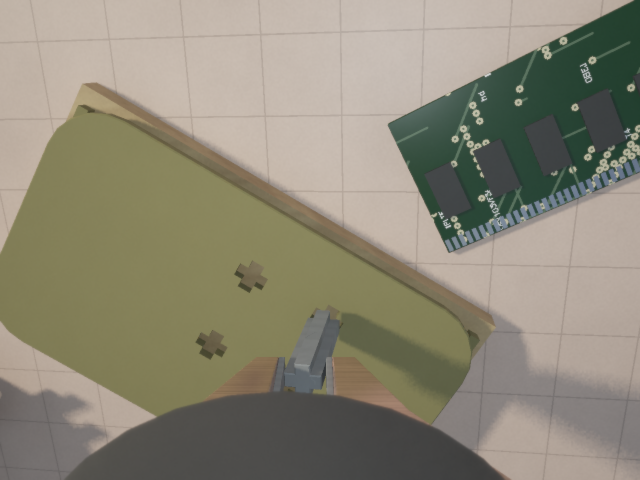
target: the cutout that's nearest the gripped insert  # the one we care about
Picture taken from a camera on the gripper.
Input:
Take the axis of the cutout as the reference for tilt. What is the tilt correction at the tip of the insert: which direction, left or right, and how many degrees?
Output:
Left, 4°
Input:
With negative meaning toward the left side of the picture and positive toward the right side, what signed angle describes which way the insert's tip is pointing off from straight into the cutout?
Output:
+4°
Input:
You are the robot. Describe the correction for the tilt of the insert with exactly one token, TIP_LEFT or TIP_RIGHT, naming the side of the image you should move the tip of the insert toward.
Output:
TIP_LEFT
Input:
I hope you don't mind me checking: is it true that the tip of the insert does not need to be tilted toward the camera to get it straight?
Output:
Yes
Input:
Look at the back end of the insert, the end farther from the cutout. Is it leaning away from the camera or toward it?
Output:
Away
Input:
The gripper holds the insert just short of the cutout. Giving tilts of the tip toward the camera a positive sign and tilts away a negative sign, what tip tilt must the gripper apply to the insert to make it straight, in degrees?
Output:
-5°
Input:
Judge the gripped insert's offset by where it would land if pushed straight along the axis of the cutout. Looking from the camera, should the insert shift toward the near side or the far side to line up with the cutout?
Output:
Far side
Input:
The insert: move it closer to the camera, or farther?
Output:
Farther
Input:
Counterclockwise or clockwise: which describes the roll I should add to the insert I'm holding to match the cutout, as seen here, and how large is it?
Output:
Clockwise, 30°.
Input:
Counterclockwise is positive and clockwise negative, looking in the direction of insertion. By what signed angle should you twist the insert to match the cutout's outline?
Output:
-30°
